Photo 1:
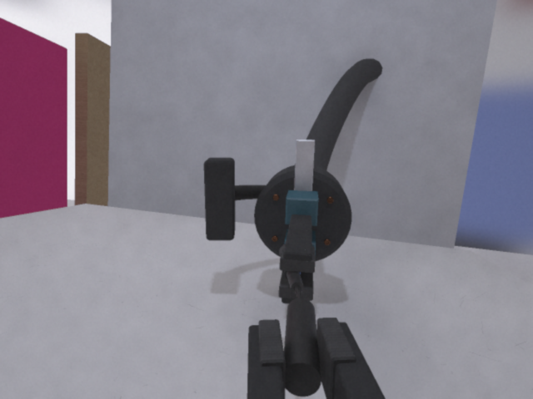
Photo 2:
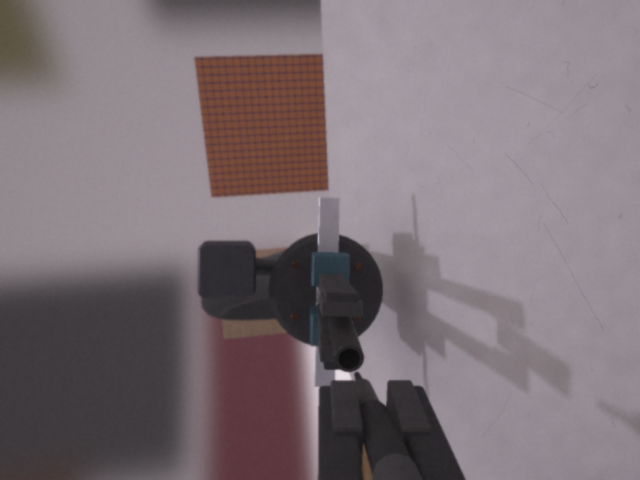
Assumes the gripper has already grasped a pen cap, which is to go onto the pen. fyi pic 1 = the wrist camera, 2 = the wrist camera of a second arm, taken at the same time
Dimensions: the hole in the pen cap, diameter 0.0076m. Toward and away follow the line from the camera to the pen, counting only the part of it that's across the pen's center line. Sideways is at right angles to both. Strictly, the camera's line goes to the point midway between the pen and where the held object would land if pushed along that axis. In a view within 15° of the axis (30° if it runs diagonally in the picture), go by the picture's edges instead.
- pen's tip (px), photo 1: (300, 299)
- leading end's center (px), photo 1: (301, 310)
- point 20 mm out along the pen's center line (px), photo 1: (310, 330)
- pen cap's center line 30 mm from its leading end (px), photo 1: (301, 369)
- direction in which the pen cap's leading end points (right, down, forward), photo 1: [0.11, -0.19, 0.98]
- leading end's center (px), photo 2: (349, 358)
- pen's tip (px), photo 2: (357, 374)
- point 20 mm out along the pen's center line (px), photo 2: (348, 353)
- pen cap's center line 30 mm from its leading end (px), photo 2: (340, 323)
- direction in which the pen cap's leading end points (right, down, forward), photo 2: [0.05, 0.18, -0.98]
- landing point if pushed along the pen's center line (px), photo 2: (353, 369)
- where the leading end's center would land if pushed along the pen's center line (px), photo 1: (297, 297)
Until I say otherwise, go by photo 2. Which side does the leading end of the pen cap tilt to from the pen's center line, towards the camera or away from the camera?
away
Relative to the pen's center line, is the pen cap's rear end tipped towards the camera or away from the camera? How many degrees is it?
towards, 8.4°
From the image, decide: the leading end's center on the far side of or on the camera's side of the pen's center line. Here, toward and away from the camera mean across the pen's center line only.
camera's side
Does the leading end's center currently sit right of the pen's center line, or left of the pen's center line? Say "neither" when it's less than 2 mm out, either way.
neither
